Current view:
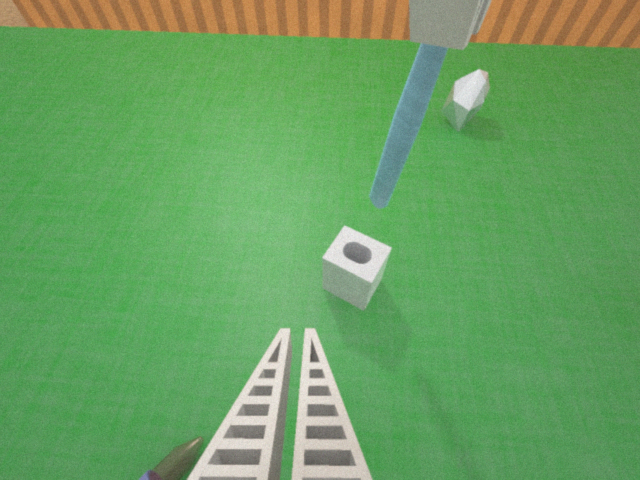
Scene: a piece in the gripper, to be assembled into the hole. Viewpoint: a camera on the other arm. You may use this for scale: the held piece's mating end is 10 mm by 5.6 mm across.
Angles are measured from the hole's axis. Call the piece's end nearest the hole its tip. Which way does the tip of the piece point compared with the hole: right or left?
Left
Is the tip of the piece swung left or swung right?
It's swung left.
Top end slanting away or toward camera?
toward
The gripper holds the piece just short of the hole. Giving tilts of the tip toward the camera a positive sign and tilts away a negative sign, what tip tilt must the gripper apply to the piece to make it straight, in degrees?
+8.8°
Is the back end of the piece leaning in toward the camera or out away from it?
toward
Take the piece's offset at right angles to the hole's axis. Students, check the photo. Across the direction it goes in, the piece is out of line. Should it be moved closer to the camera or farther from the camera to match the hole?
Closer
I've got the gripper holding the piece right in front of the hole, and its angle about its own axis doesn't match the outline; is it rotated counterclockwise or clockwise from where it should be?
It's rotated 19.3° clockwise from where it should be.
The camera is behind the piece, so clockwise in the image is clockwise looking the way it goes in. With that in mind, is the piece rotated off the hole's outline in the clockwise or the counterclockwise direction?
It's rotated off in the clockwise direction.
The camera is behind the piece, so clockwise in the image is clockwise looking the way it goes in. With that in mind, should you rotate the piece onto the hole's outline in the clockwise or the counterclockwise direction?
Rotate it in the counterclockwise direction.
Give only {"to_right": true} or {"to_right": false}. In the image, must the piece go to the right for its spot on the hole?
{"to_right": false}
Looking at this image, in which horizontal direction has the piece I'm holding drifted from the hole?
To the right.
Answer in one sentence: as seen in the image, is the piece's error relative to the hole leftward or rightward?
Its error is rightward.
